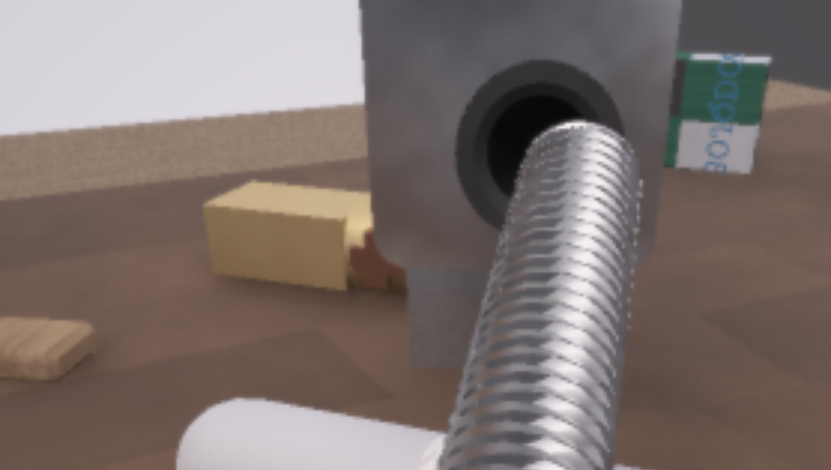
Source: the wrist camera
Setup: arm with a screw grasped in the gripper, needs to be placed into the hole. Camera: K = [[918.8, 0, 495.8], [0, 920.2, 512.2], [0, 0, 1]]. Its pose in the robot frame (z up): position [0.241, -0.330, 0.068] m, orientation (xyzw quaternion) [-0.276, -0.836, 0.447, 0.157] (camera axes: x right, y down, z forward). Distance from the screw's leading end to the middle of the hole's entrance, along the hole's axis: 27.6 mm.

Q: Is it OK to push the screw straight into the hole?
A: Not yet. Swing the screw's rear end 7 degrees right and 15 degrees up in the image, pivoting on its tip. Shift the screw 4.6 mm left and 3.2 mm down in the image. Then push it straight in.

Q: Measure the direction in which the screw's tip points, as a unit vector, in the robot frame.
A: [-0.69, -0.67, 0.26]

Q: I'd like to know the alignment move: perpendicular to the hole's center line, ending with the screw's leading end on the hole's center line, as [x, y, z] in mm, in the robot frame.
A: [3.6, -2.8, -3.3]

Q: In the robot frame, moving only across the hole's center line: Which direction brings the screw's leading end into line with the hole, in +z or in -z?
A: -z
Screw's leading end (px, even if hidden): x=580, y=179
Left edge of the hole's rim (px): x=486, y=155
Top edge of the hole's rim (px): x=541, y=97
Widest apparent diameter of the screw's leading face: 113 px
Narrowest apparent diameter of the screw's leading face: 106 px
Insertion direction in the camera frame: [0.02, -0.55, 0.83]
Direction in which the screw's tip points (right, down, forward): [0.15, -0.74, 0.65]
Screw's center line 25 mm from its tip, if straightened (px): x=592, y=238
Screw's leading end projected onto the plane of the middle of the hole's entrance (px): x=570, y=134
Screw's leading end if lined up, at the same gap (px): x=543, y=204
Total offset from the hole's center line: 5.6 mm
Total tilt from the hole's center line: 17 degrees
